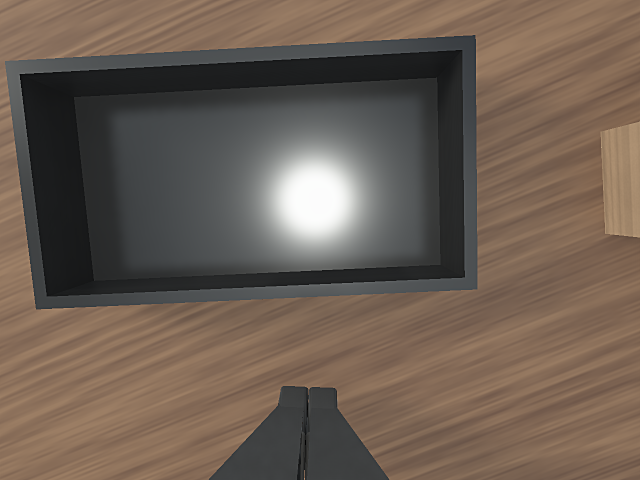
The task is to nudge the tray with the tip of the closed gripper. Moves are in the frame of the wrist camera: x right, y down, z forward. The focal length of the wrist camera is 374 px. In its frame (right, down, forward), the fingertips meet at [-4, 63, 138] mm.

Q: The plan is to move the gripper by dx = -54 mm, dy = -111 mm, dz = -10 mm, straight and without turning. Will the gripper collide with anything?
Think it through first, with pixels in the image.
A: Path of the gripper's tip: [308, 409] to [148, 97]
Height above the table: 13 mm to 13 mm
After 39 mm, a finger hits the tray at [235, 291].
Answer: Yes.
